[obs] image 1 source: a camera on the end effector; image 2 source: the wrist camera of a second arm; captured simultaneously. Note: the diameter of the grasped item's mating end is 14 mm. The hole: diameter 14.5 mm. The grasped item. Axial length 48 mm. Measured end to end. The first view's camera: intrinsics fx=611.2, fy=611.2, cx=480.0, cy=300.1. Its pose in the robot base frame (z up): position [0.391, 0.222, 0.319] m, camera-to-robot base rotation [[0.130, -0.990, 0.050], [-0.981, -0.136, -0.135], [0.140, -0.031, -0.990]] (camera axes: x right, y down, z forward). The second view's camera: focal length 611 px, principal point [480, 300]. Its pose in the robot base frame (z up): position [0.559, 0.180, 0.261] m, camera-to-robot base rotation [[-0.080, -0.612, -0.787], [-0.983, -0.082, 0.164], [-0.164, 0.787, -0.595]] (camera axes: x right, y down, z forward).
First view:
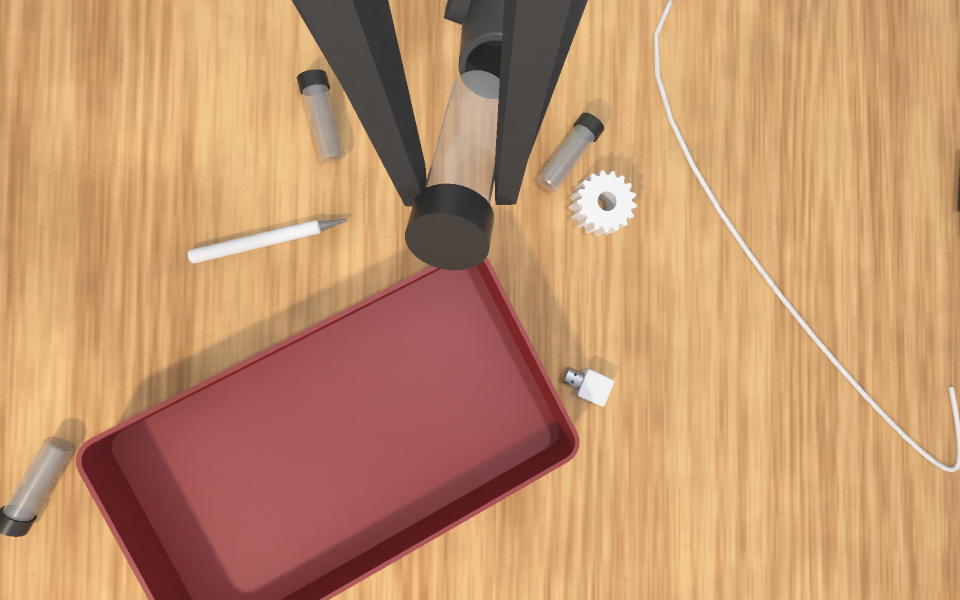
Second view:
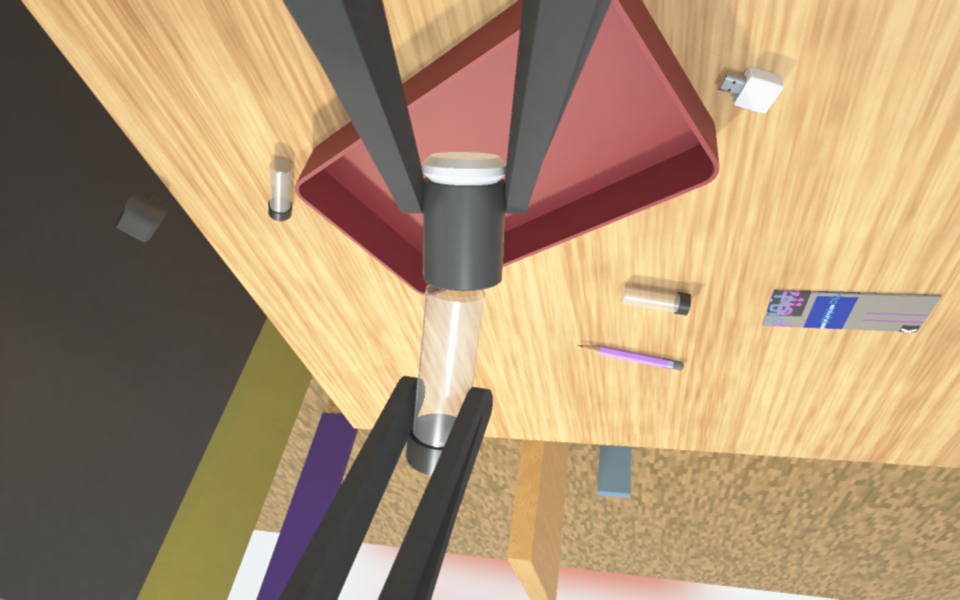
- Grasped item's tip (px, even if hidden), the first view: [480, 93]
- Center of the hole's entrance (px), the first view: [495, 68]
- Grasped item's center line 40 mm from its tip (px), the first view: [453, 213]
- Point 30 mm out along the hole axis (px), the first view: [493, 152]
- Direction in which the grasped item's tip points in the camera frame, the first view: [0.13, -0.80, 0.58]
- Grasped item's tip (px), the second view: [456, 287]
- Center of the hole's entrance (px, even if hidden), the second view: [462, 279]
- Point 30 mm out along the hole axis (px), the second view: [461, 397]
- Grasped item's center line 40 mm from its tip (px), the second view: [440, 429]
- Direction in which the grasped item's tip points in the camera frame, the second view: [0.12, -0.92, -0.37]
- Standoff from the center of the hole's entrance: 4 mm
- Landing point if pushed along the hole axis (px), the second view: [456, 272]
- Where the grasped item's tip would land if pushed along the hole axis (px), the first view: [480, 84]
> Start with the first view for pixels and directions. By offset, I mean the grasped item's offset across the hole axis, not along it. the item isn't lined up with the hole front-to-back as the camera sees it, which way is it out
back, away from the camera
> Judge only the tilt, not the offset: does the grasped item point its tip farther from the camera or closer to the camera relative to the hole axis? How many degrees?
0°
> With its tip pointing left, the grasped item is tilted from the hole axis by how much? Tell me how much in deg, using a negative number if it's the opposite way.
-6
